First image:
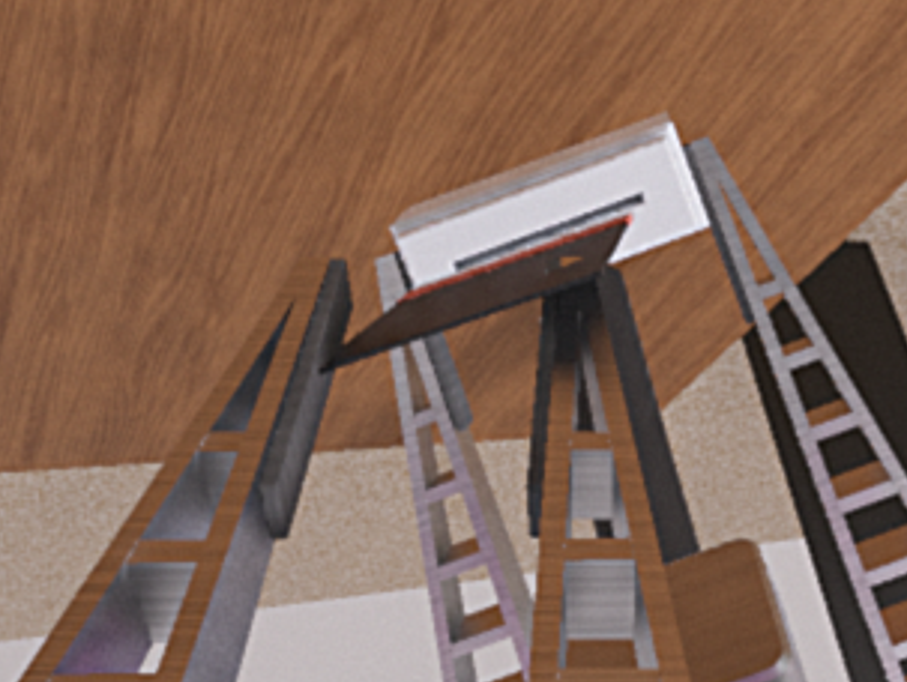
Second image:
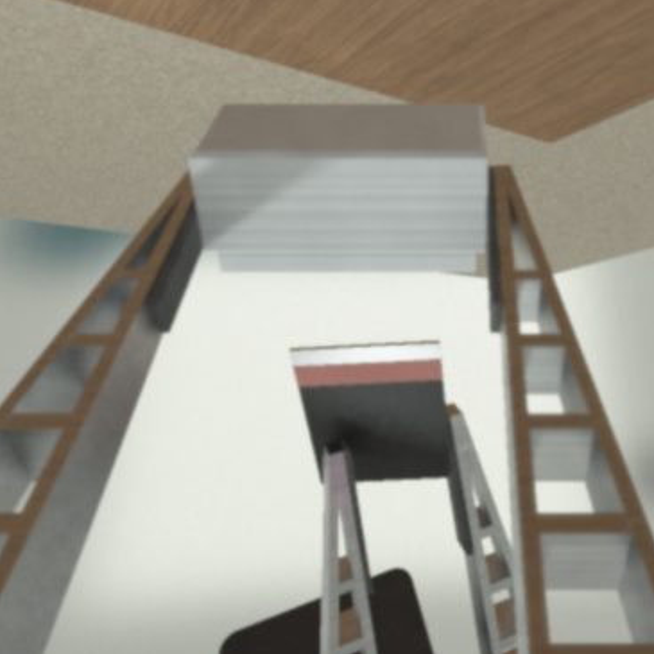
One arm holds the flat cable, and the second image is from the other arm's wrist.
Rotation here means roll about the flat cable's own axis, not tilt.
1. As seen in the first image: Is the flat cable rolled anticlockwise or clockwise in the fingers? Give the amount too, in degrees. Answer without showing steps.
20.4° anticlockwise
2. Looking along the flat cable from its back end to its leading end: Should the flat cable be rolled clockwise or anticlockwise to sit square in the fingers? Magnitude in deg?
20.4° clockwise
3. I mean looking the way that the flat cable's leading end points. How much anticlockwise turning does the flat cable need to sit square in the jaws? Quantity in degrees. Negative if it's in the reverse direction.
-20.4
